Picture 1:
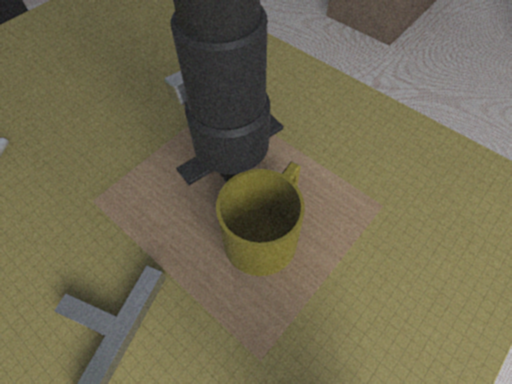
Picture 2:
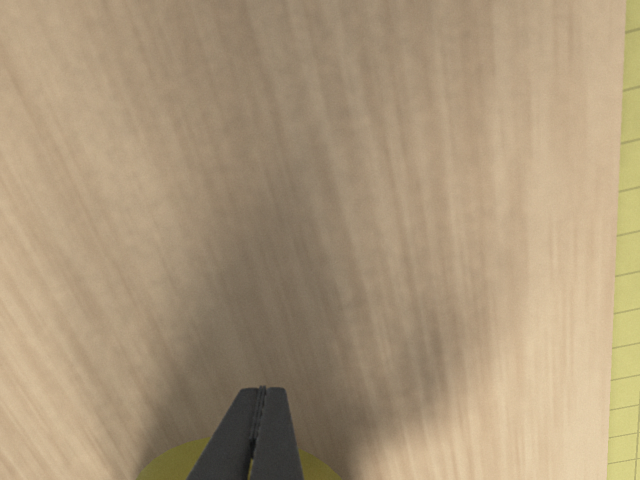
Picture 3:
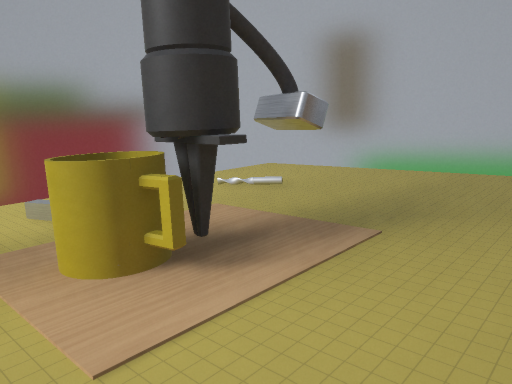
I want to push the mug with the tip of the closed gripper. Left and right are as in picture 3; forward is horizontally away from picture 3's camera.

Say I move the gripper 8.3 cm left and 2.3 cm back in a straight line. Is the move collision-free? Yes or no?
No
